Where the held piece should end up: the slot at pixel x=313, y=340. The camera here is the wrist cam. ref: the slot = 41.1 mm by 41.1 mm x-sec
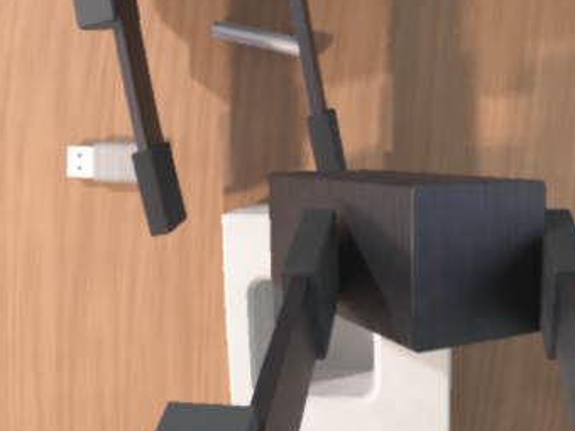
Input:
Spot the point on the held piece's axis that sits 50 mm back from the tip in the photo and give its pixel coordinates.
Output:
(399, 244)
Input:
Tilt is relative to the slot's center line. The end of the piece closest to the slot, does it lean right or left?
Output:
It leans left.
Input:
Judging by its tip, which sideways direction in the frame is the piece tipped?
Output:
Left
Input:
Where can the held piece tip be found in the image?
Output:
(321, 226)
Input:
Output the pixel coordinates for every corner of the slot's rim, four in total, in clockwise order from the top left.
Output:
(251, 280), (372, 281), (374, 399), (257, 395)
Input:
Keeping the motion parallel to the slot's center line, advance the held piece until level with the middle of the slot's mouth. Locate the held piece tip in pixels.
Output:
(327, 221)
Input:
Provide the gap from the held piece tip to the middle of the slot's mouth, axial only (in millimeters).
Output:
13 mm
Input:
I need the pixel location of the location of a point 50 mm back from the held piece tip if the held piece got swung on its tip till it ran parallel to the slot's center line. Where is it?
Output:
(291, 250)
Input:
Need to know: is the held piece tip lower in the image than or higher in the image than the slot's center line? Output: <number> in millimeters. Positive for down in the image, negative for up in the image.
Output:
-41
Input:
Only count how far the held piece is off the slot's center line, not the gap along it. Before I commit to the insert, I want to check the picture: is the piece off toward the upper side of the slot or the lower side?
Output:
It's off toward the upper side in the picture.
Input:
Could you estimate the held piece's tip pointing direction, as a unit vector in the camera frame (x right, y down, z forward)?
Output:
[-0.52, -0.06, 0.85]
